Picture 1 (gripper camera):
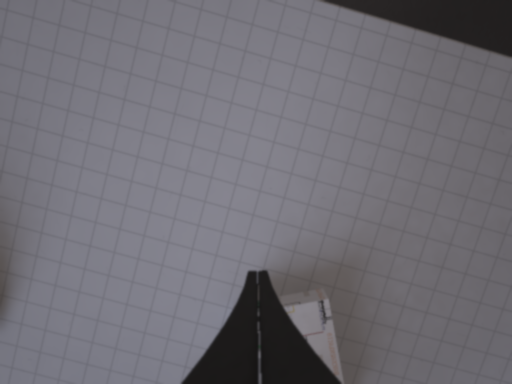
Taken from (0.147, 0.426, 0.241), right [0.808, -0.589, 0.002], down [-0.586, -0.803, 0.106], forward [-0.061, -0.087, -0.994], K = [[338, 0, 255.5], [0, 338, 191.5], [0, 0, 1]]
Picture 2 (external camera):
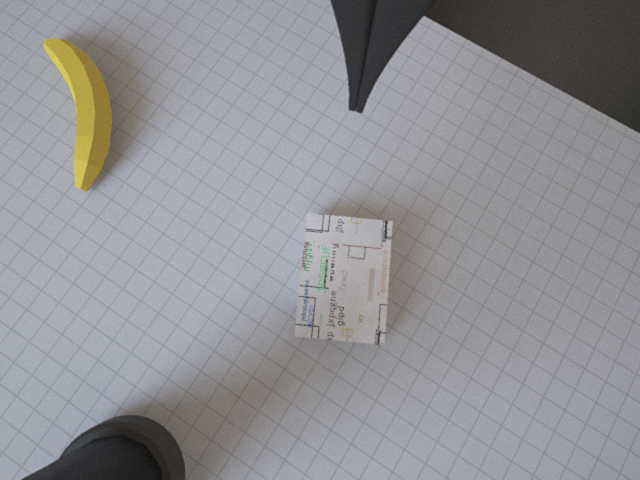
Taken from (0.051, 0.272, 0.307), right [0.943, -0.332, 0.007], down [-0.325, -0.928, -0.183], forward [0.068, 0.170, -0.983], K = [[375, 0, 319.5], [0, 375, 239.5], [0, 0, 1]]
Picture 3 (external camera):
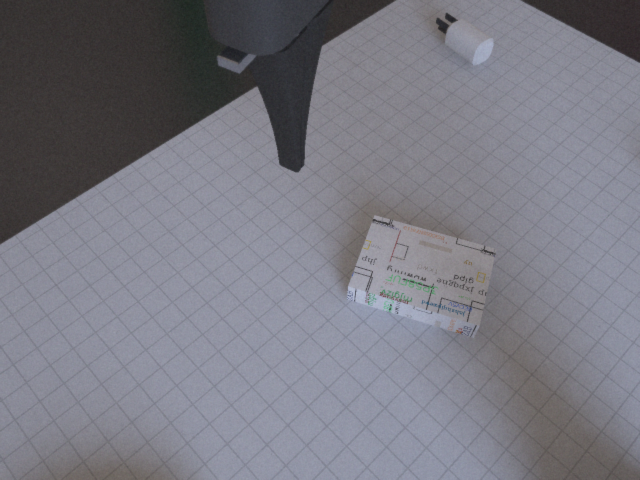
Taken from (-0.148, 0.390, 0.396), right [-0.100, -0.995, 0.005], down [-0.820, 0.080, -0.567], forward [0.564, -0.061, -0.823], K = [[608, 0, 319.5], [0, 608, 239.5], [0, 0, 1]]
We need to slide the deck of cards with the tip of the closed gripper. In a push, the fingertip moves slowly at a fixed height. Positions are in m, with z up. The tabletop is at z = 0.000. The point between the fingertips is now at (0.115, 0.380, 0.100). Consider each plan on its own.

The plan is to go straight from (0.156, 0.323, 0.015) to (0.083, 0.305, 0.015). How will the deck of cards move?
It slides, and turns counterclockwise by about 30° (seen from above).

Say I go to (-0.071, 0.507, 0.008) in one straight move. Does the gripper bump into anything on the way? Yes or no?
Yes

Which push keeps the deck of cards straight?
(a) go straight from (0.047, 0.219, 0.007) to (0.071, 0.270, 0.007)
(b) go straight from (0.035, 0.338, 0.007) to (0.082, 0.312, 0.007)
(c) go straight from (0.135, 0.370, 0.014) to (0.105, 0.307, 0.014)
(a)

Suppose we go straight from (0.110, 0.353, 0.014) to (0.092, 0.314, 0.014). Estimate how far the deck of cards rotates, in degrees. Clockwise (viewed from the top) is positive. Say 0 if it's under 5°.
0

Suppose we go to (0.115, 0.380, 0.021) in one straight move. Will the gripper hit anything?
No

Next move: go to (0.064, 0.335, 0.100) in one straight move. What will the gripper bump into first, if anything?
Nothing
